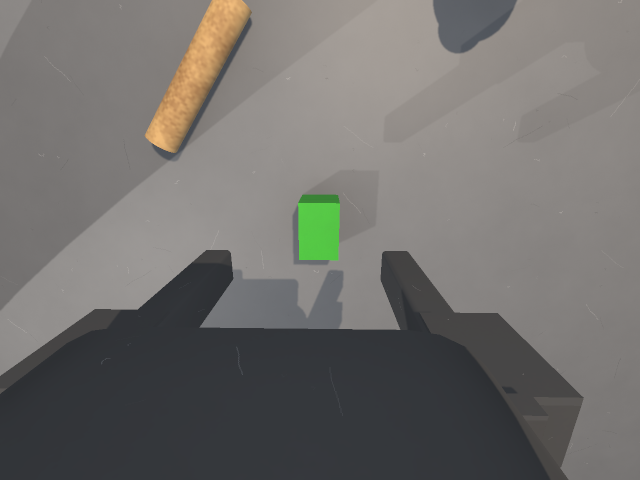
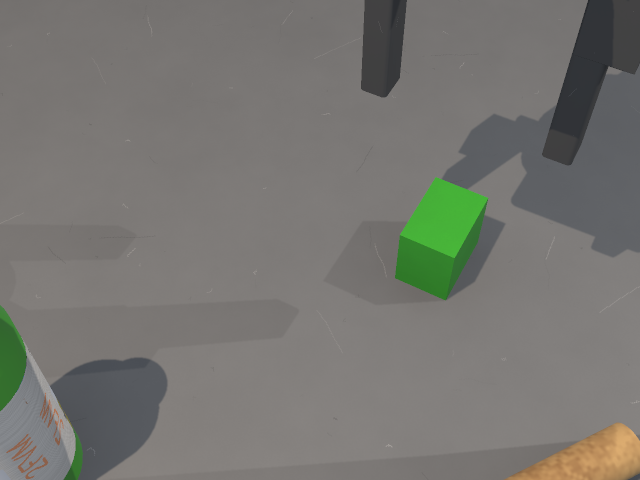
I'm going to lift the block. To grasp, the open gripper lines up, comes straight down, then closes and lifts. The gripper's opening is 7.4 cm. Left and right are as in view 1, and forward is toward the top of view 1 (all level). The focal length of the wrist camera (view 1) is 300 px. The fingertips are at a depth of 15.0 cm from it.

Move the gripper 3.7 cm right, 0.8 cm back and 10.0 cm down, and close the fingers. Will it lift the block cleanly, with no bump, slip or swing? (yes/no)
no

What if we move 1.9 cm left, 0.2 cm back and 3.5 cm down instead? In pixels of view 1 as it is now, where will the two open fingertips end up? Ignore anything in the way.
[220, 245] and [340, 246]

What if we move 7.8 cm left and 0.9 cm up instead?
[67, 270] and [219, 271]

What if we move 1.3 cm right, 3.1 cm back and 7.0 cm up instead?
[214, 442] and [455, 447]

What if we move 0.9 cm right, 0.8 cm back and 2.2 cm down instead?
[260, 262] and [388, 263]
